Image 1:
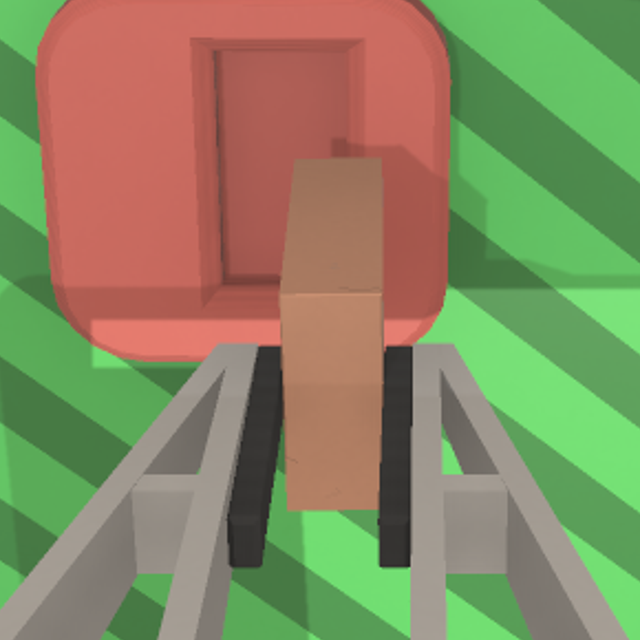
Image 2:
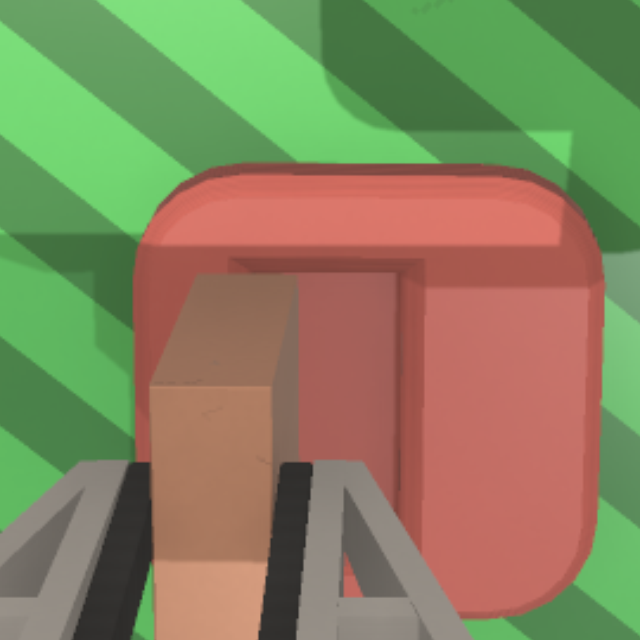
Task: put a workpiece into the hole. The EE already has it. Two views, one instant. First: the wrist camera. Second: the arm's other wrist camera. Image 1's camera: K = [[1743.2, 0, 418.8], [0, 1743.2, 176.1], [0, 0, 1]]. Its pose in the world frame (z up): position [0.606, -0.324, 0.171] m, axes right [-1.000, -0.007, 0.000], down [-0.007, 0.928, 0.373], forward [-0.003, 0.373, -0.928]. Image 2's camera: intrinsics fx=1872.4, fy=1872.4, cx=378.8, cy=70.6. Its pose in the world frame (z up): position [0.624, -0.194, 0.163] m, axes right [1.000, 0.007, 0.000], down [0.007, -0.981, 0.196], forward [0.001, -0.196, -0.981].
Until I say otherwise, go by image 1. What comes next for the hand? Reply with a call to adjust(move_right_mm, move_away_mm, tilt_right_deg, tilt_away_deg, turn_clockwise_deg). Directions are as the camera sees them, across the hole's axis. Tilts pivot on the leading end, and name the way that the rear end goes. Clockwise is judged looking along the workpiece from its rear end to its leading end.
adjust(-7.0, -4.1, -1, -2, 0)
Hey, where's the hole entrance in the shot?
(280, 179)
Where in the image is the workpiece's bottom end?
(340, 255)
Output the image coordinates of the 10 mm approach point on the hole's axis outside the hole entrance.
(273, 217)
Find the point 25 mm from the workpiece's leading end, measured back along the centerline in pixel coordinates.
(334, 384)
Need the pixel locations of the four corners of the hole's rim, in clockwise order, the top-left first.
(210, 57), (344, 58), (346, 294), (220, 293)
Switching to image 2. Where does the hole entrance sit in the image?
(326, 419)
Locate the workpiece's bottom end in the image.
(248, 394)
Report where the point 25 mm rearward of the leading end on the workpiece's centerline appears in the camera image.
(217, 512)
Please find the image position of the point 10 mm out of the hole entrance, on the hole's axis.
(323, 464)
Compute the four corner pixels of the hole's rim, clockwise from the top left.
(250, 278), (402, 280), (399, 555), (252, 554)
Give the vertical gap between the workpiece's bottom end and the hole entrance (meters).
0.0074 m
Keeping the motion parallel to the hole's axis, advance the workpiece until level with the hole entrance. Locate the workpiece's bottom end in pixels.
(254, 363)
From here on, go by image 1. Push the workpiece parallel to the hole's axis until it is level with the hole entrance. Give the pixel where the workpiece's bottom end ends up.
(343, 225)
